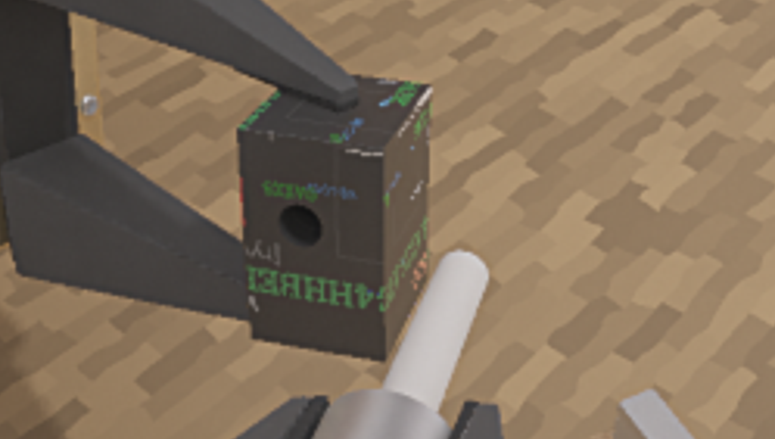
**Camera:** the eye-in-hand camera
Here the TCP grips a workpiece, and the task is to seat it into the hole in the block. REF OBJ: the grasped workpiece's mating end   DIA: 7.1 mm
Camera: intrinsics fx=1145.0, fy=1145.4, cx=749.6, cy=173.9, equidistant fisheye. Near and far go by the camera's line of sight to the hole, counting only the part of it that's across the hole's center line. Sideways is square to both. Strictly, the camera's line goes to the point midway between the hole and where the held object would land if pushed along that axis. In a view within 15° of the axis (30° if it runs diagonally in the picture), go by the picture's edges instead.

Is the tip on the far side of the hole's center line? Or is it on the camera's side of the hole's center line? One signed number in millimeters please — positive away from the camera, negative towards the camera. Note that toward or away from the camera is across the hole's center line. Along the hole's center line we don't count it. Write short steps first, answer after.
Tip at (463, 273), hole at (300, 226)
Gap along the axis ≈ 16.1 mm
Pushed straight in, it lands at (487, 220)
Its miss has a component of 106.5 px towards the camera
Scale that way ≈ 5.55 px/mm
Offset = 106.5 / 5.55 = 19.2 mm
Answer: -19.2
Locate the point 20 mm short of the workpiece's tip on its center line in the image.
(426, 360)
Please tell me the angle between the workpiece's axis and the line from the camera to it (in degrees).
35
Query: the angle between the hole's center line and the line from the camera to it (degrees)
35
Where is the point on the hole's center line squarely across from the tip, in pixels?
(262, 277)
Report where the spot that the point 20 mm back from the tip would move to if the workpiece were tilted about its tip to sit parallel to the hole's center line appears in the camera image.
(426, 354)
